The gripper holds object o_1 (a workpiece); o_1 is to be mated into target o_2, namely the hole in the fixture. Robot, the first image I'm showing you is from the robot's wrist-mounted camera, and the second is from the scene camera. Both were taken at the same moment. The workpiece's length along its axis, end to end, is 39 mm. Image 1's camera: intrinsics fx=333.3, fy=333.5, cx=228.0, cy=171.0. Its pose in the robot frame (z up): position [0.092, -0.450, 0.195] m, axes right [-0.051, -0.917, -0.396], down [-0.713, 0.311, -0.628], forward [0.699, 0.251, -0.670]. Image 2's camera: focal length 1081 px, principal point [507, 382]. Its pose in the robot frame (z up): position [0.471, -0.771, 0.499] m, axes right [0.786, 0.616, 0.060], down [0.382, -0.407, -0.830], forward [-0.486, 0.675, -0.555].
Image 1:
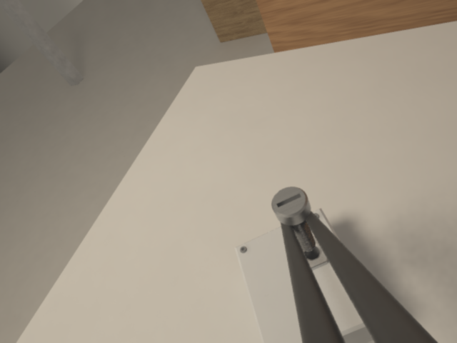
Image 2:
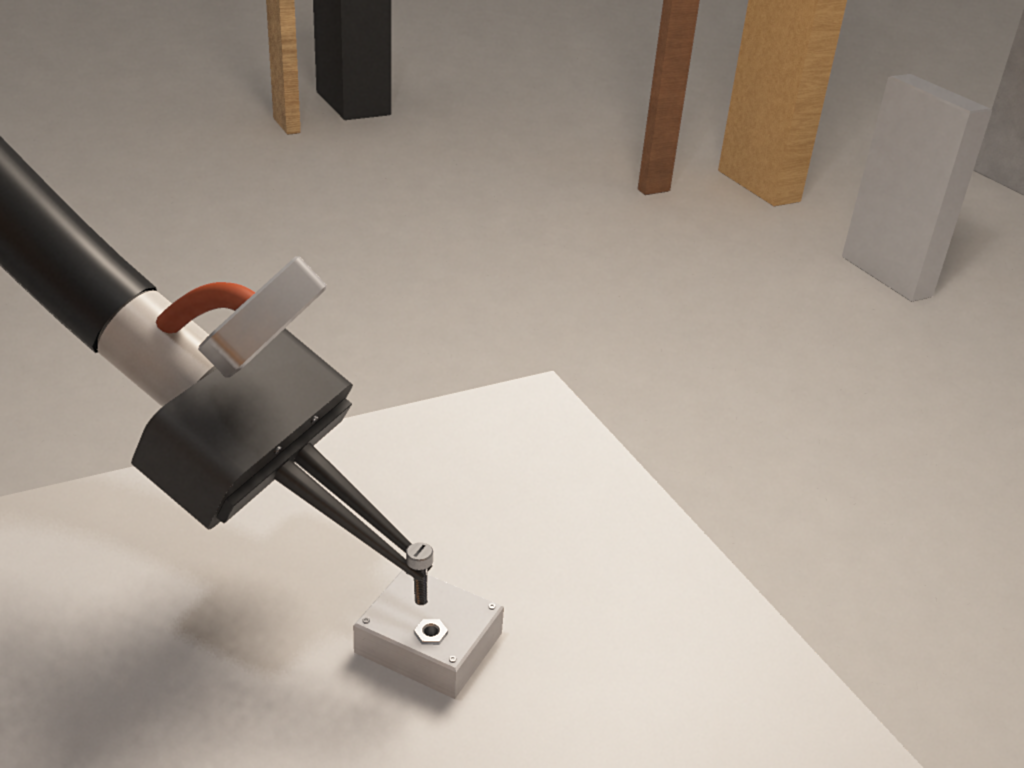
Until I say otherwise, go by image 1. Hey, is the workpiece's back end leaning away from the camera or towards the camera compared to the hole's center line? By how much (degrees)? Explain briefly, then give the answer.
Bottom at [307, 244]
30 mm back along its center line: [293, 212]
If it were straight, that would be at [291, 210]
The difference has a component of 2.0 px towards the camera
At about 1.9 px/mm, that's 2.0 / 1.9 = 1.1 mm
Its back end leans asin(1.1 / 30) = 2° that way, so its bottom points away from the camera
So: Towards, 2°
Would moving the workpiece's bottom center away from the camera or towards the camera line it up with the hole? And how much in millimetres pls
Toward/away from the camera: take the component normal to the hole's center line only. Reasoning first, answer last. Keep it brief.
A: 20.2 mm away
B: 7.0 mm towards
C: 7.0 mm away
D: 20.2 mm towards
Image 1: bottom at [307, 244], hole at [311, 251]
Image 2: bottom at [421, 601], hole at [431, 629]
Let g be the gap along the axis, d the offset away from image 1's camera, and s the offset to the right in image 1
s ≈ -0.1 mm
In image 1 it looks 3.8 mm out along the axis: 0.5 g + 0.87 d = 3.8
In image 2 it looks 16.1 mm out along the axis: 0.68 g - 0.36 d - 0.63 s = 16.1
Solving: g = 19.9 mm, d = -7.0 mm
So: C
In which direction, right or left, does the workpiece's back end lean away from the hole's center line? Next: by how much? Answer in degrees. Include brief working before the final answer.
Bottom at [307, 244]
30 mm back along its center line: [293, 212]
If it were straight, that would be at [291, 210]
The difference has a component of 1.6 px right
At about 2.34 px/mm, that's 1.6 / 2.34 = 0.7 mm
Its back end leans asin(0.7 / 30) = 1° that way, so its bottom points left
So: Right, 1°
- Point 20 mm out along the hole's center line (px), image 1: [302, 233]
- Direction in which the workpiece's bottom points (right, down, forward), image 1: [0.37, 0.61, 0.70]
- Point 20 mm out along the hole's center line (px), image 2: [431, 605]
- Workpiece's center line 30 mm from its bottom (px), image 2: [420, 562]
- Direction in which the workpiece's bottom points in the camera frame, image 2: [-0.02, 0.83, 0.56]
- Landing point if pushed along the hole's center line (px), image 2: [420, 625]
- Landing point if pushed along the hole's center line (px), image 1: [316, 262]
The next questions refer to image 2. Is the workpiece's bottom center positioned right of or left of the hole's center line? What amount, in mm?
Left, 6.0 mm
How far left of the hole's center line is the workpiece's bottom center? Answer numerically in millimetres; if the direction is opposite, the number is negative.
+6.0
